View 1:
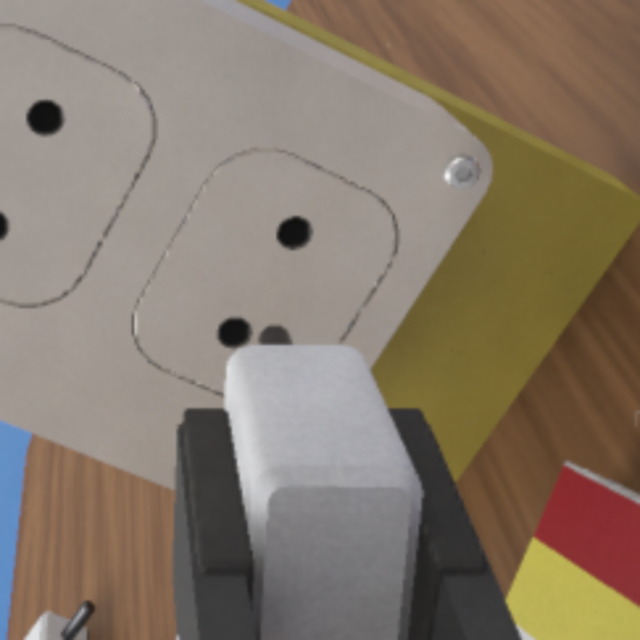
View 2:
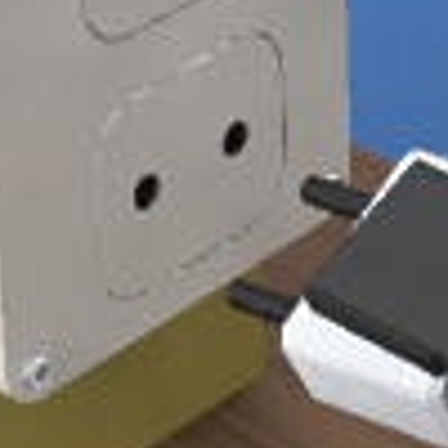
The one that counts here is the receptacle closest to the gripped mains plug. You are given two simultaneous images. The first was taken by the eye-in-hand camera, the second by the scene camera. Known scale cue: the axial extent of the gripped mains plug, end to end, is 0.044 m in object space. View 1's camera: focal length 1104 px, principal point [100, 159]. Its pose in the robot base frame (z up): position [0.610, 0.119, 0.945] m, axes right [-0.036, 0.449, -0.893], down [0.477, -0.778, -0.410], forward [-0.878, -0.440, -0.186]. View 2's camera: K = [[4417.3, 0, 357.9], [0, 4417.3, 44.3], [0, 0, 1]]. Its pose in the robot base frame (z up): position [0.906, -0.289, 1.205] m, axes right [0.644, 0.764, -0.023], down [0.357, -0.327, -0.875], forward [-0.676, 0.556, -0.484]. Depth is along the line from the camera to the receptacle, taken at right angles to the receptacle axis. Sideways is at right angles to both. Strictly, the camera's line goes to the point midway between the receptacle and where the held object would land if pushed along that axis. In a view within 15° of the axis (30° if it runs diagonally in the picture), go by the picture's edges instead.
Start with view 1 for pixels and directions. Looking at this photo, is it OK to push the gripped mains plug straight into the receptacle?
Not yet. Swing the gripped mains plug's back end 2° right and 3° away from the camera, pivoting on its tip. Turn it 27° clockwise, as seen from its back end. Shift the gripped mains plug 5.0 mm right and 5.6 mm toward the camera. Then guide it straight in.
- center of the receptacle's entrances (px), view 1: [264, 283]
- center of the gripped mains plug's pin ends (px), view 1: [270, 399]
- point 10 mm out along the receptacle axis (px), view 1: [276, 314]
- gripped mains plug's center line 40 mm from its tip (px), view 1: [322, 596]
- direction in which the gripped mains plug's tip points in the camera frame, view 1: [0.01, -0.31, 0.95]
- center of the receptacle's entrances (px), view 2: [191, 165]
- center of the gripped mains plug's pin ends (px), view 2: [271, 239]
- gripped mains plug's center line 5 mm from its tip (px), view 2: [298, 249]
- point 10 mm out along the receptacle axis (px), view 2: [243, 187]
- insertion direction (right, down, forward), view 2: [-0.76, -0.30, 0.57]
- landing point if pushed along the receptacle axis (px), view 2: [156, 190]
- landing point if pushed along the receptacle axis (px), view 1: [245, 324]
